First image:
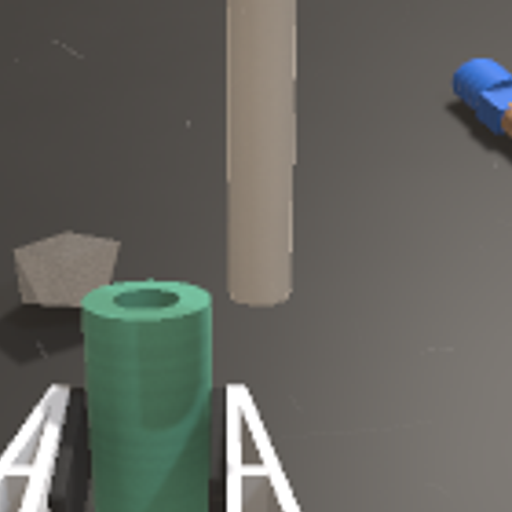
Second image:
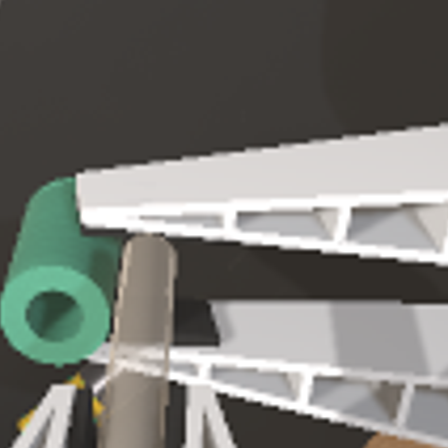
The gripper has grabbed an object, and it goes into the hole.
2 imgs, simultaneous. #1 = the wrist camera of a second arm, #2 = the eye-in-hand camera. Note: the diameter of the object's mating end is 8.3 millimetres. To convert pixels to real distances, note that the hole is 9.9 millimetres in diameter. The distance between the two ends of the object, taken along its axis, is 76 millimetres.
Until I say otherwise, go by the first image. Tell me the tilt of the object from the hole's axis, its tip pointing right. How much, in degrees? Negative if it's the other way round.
0
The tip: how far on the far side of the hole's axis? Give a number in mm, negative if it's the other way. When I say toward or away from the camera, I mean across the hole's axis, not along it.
-15.0
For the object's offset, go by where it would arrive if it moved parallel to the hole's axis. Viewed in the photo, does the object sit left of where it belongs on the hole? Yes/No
No
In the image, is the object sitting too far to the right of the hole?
Yes
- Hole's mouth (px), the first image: (146, 299)
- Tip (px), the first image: (259, 296)
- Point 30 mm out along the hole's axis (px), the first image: (138, 82)
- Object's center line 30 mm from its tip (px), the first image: (261, 55)
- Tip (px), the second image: (149, 254)
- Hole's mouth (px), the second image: (54, 316)
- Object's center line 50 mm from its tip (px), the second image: (132, 425)
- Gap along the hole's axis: 4.9 mm
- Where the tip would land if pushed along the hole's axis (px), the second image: (151, 241)
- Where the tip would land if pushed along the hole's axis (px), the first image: (259, 331)
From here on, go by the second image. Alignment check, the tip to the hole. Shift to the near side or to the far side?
Far side
